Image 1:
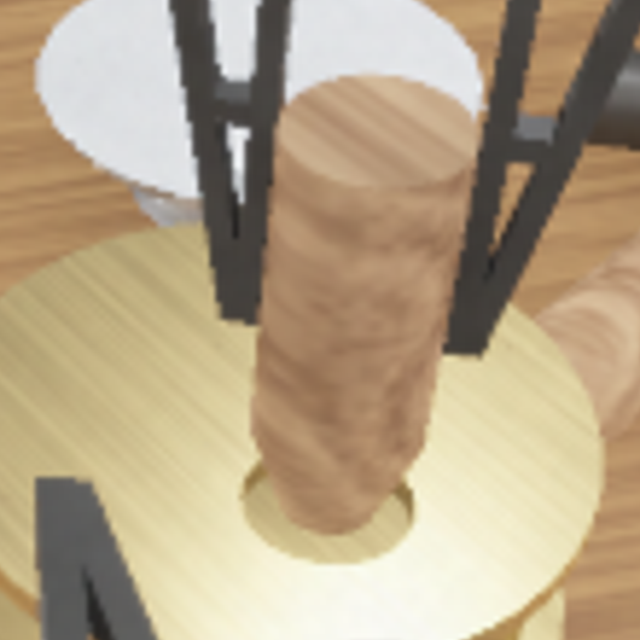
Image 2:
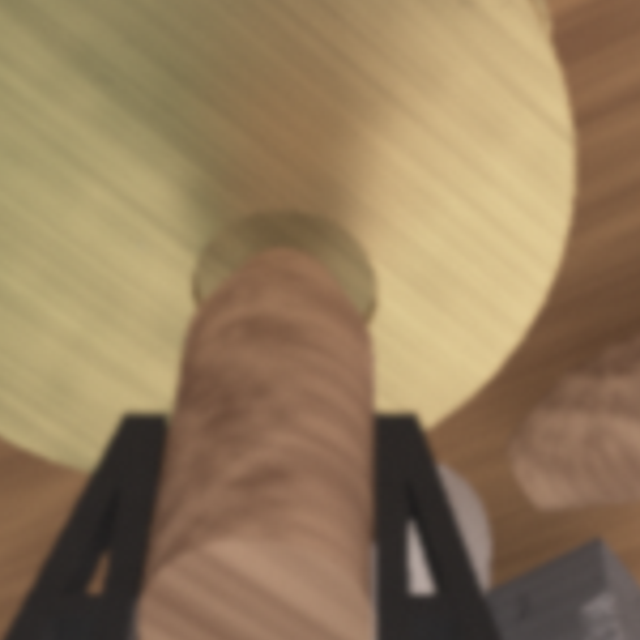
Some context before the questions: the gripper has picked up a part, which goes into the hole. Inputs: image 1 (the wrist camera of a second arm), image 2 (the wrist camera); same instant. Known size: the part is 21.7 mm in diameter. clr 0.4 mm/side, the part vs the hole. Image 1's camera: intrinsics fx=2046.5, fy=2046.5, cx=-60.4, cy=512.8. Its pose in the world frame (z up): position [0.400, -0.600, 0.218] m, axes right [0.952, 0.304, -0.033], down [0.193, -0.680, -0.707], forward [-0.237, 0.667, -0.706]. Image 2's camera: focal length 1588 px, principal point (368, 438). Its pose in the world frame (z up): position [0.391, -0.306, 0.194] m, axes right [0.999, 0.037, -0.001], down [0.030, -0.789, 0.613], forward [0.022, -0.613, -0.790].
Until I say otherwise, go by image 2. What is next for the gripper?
It's lined up and straight, so slide it straight in.
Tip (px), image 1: (327, 500)
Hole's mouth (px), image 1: (327, 502)
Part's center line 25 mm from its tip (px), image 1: (347, 352)
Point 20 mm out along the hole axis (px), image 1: (344, 385)
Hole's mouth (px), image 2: (285, 291)
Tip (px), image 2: (284, 291)
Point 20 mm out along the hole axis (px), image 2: (277, 390)
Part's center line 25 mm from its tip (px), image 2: (273, 417)
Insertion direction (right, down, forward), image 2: [0.00, -0.61, 0.79]
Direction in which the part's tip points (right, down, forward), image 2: [0.00, -0.61, 0.79]
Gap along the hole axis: 0 mm
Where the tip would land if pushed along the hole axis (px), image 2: (284, 291)
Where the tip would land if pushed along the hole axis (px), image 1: (327, 501)
